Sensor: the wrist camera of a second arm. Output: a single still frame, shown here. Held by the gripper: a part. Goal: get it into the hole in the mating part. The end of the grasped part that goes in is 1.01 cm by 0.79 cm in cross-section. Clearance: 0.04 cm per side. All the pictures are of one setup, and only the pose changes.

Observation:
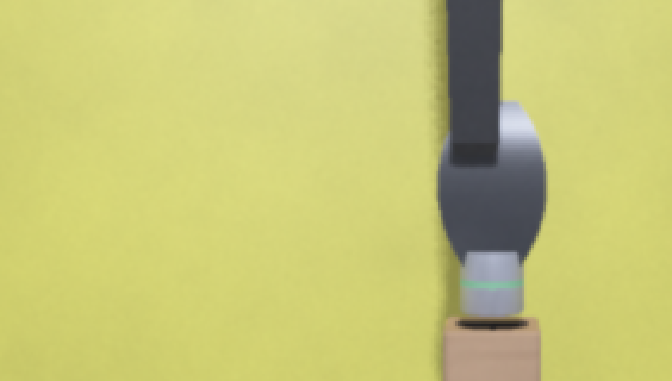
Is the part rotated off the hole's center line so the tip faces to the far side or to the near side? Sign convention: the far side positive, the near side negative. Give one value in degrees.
0
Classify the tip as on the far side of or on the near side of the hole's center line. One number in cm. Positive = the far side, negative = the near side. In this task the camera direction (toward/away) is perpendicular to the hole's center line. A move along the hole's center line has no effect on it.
0.0
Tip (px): [492, 311]

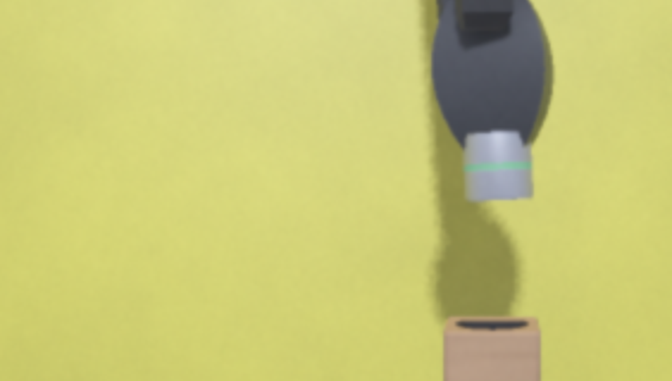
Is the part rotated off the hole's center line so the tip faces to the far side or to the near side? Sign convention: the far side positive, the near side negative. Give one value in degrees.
-3
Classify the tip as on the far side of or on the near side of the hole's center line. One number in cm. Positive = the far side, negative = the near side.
-0.7
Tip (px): [499, 200]

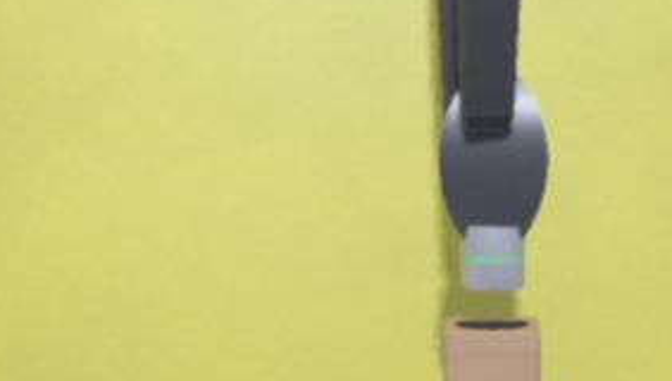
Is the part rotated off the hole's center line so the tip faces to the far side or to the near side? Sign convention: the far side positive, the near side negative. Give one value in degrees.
0
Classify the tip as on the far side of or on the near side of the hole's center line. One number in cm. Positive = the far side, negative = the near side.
0.0
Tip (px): [492, 286]

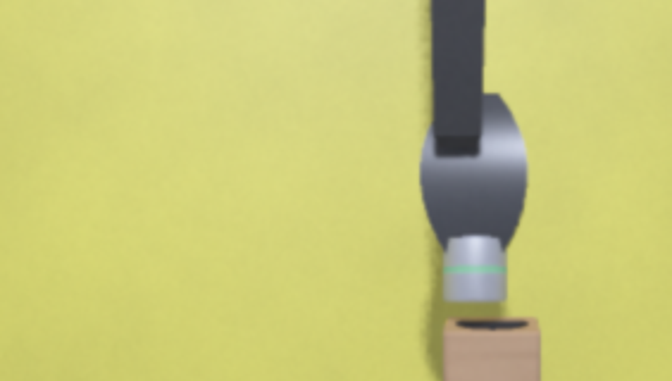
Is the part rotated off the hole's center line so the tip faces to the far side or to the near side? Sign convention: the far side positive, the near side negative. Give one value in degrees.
-10
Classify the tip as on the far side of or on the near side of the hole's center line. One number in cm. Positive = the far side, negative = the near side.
0.0
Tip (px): [475, 301]
